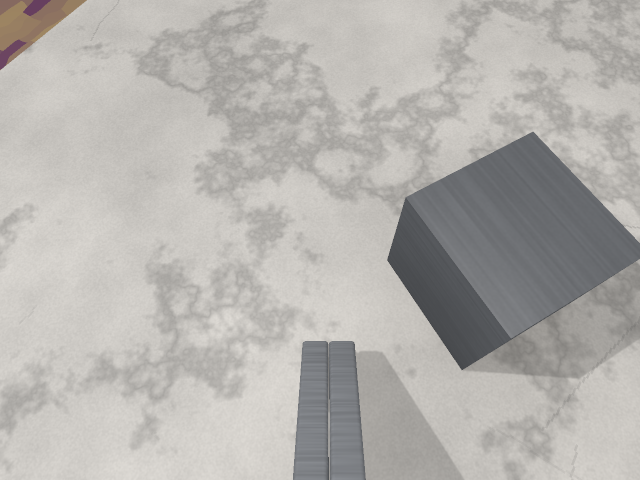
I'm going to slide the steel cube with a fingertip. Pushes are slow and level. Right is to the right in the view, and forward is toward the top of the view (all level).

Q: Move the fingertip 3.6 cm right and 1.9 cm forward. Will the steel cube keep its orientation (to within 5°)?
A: Yes.

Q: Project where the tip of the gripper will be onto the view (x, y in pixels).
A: (445, 292)

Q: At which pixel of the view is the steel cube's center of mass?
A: (495, 257)

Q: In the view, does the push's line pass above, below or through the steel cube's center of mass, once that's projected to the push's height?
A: Through it

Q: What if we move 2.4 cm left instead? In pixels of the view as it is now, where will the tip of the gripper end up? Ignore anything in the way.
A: (246, 356)

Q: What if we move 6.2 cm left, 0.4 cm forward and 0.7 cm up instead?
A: (111, 337)

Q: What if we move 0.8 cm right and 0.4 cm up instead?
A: (356, 353)
